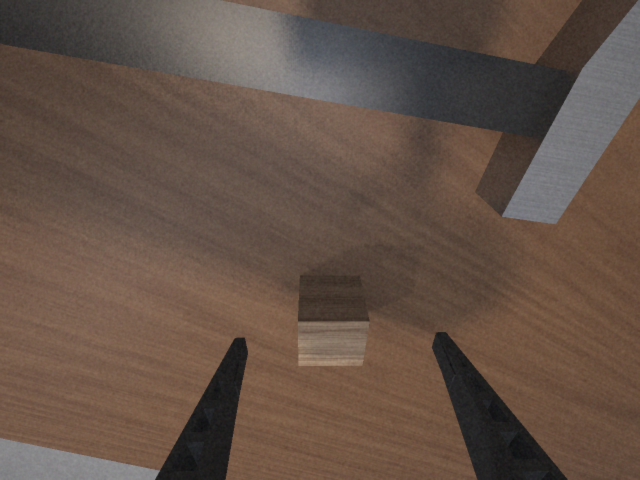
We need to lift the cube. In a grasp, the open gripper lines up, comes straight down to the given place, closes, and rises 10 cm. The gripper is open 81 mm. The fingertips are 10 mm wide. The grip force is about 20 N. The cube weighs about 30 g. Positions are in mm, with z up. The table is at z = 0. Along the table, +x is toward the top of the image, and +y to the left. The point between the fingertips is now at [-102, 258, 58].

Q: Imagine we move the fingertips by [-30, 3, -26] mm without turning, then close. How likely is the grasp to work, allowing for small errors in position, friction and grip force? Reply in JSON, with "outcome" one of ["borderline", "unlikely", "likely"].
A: {"outcome": "likely"}

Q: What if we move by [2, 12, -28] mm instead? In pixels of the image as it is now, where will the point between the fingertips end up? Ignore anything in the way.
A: [313, 295]

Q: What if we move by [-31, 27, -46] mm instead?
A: [288, 314]

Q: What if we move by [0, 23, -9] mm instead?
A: [289, 327]

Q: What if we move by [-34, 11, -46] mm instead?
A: [314, 318]

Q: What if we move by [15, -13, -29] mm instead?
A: [363, 272]

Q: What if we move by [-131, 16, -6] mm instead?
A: [310, 462]

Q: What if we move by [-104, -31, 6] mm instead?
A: [386, 463]

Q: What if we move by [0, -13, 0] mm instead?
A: [370, 341]
